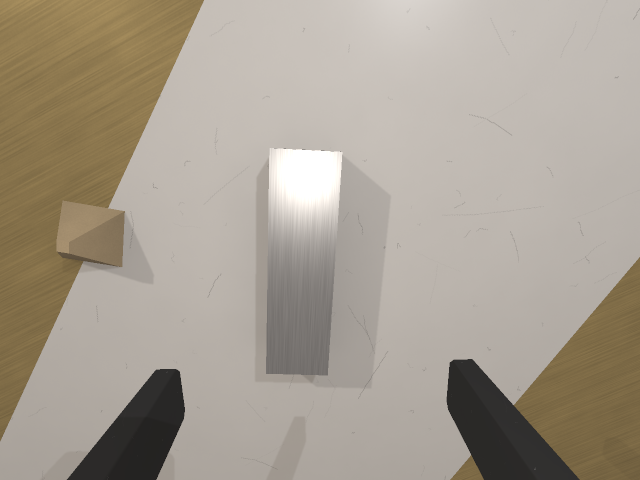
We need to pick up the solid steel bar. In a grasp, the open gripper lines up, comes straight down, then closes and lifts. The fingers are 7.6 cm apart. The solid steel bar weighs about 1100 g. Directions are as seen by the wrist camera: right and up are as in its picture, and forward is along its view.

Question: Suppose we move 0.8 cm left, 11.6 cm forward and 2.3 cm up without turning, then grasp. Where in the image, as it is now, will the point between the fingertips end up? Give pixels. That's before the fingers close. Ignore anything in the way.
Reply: (304, 270)

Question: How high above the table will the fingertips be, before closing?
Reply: 1.4 cm

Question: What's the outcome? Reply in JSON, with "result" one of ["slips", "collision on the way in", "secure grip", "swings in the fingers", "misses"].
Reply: {"result": "secure grip"}

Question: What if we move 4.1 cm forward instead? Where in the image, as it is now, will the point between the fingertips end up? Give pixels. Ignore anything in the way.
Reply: (317, 344)

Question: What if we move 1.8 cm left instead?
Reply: (253, 386)

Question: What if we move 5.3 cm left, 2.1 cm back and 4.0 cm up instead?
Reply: (80, 250)

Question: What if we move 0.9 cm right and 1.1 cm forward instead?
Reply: (346, 372)

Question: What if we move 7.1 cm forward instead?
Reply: (317, 326)

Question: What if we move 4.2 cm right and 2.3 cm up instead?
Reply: (462, 306)
